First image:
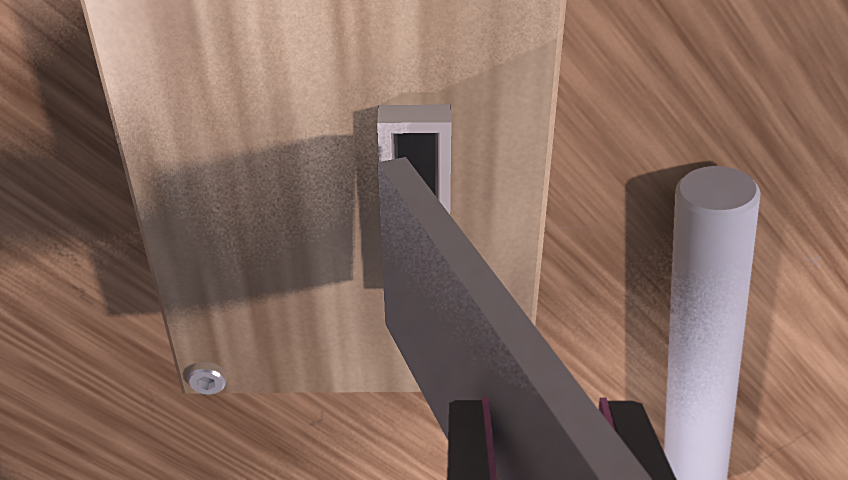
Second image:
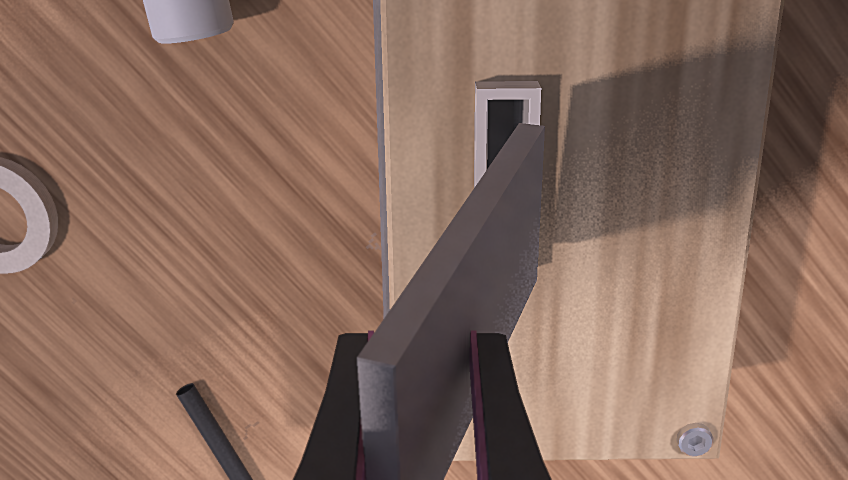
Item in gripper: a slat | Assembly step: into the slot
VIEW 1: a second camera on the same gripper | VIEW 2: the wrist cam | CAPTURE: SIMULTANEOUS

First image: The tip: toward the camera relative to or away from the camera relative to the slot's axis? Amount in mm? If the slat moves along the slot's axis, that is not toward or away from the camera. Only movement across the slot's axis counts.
toward, 0.3 mm
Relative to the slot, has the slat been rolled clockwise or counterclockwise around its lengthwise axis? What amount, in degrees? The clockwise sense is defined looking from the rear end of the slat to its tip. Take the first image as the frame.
clockwise, 1°
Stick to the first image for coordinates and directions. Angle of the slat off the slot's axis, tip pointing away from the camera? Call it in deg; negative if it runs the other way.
7
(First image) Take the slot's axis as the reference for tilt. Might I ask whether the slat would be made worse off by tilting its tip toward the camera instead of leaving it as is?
No
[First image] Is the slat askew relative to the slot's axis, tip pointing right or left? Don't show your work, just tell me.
left
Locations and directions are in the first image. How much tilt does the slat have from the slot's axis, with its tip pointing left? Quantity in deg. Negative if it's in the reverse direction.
20
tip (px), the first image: [394, 244]
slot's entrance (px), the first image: [415, 219]
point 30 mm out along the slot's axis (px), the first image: [415, 378]
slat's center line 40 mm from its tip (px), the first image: [520, 445]
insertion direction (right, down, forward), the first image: [0.00, -0.63, 0.78]
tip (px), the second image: [528, 204]
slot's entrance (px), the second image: [506, 188]
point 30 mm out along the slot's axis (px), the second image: [526, 270]
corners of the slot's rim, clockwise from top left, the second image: [488, 100], [529, 99], [523, 270], [485, 270]
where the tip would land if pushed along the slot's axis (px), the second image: [524, 190]
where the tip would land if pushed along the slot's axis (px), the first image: [395, 217]
